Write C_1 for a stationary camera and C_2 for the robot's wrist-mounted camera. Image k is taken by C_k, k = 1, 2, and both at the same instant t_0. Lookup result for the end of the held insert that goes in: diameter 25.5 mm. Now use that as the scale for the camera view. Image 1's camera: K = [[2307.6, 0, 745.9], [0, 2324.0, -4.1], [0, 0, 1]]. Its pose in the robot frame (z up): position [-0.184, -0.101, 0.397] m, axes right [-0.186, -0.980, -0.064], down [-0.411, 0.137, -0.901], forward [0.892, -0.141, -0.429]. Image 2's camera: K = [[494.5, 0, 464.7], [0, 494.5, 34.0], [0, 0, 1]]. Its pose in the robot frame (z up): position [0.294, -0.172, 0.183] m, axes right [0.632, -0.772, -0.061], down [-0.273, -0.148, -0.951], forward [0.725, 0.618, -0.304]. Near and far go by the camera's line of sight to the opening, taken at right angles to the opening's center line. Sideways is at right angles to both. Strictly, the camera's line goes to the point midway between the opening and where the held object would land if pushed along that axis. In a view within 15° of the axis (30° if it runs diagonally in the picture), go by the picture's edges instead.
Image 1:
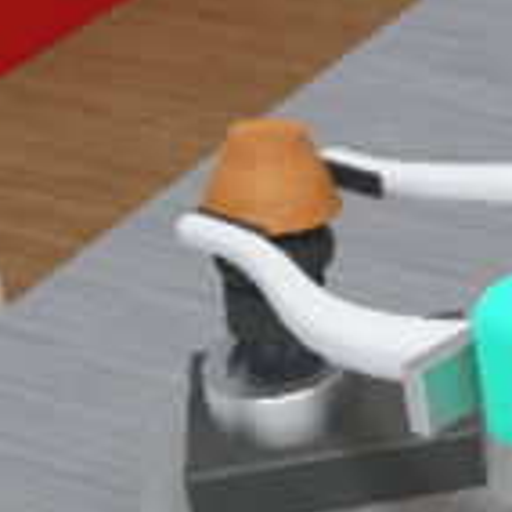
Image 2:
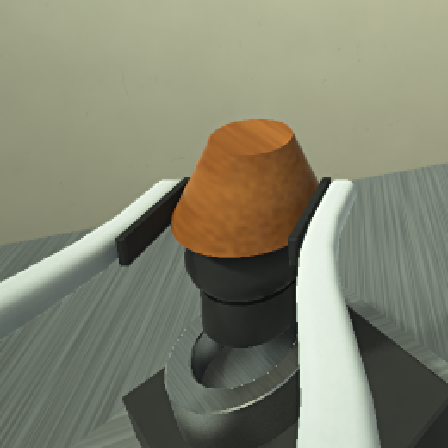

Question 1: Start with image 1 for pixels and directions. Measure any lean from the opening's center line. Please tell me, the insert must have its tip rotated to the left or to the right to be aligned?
To the right.
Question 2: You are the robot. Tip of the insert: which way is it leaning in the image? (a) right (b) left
b
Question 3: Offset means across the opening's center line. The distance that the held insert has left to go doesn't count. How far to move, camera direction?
3.5 mm toward the camera.
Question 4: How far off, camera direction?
3.5 mm too far from the camera.
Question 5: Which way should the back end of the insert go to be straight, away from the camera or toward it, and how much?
Toward the camera, 7 degrees.
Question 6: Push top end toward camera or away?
toward
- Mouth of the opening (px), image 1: [280, 355]
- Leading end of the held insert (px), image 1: [276, 324]
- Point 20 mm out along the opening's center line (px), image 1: [268, 289]
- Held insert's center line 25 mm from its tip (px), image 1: [271, 234]
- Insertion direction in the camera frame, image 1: [0.06, 0.90, 0.43]
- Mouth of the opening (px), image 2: [246, 338]
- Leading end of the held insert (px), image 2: [253, 309]
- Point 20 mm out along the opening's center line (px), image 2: [231, 280]
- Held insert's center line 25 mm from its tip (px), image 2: [253, 232]
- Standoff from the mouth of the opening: 7.1 mm
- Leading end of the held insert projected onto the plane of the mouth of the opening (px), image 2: [258, 329]
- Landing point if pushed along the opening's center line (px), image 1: [280, 348]
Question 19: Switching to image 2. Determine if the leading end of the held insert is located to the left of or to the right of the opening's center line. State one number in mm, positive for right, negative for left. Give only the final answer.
3.3
